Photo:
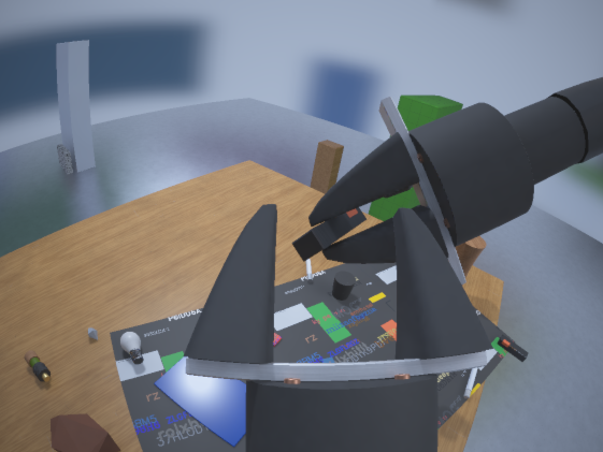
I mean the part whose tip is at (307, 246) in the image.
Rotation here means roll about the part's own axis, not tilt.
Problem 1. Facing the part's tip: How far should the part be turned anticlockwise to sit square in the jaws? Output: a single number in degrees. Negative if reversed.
-12

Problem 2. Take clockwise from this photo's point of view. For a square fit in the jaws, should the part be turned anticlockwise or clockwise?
Clockwise

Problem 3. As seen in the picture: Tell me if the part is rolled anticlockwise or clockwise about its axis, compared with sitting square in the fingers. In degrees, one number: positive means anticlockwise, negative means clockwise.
12
